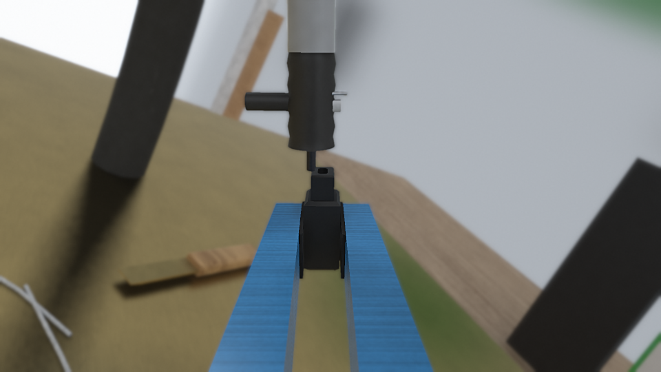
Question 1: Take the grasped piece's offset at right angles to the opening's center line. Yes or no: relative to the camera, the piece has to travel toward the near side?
No
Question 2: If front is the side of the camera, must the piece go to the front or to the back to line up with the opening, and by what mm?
To the back, 11 mm.
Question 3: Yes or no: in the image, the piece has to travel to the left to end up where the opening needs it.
No
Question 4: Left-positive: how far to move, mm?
-3 mm
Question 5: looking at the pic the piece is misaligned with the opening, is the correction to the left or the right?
to the right
